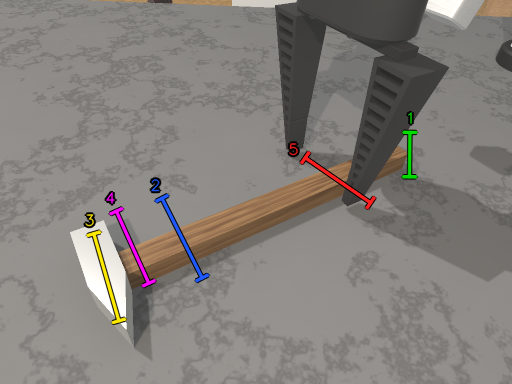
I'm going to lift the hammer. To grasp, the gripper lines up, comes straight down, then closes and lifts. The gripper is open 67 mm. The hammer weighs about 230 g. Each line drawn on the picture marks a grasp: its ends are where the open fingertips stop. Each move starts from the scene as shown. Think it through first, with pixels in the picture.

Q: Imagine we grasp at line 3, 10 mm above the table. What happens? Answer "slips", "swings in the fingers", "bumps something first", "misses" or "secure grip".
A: Open fingertips: (93, 233) and (118, 320)
Way in: a finger hits the hammer at (111, 313).
Answer: bumps something first

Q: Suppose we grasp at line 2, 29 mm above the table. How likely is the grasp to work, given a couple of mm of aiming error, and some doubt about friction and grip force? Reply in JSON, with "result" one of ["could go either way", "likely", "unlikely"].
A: Open fingertips: (161, 198) and (202, 277)
Way in: clear.
Between the pads: nothing. They close 14 mm short of it.
Answer: {"result": "unlikely"}

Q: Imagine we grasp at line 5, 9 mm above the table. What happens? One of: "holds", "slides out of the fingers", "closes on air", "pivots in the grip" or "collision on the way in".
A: Open fingertips: (305, 157) and (370, 202)
Way in: clear.
The fingers overlap it by 6 mm from their tips.
Width at the pads: 19 mm
Once gripped, the pads press on it about 5° from head-on.
Weight: about 230 g
Center of mass: (140, 258), 155 mm horizontally from the middle of where it's gripped
That's more twist than the pads can resist.
Answer: pivots in the grip

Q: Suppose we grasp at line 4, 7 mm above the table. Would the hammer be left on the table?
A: Open fingertips: (116, 211) and (148, 283)
Way in: clear.
The fingers overlap it by 8 mm from their tips.
Width at the pads: 17 mm
Once gripped, the pads press on it head-on.
Weight: about 230 g
Center of mass: (140, 258), 2 mm horizontally from the middle of where it's gripped
The pads can hold that.
Answer: No
